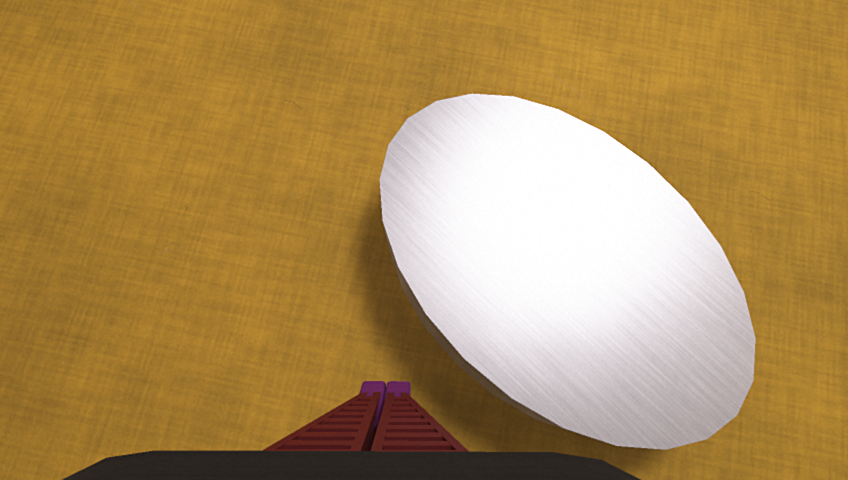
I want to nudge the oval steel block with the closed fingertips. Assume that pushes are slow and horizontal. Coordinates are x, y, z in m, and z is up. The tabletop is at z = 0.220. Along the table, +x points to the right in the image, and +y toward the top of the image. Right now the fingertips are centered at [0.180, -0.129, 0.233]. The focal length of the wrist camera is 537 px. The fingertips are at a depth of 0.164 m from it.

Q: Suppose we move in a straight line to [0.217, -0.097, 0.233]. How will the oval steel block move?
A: It slides along with almost no turn.
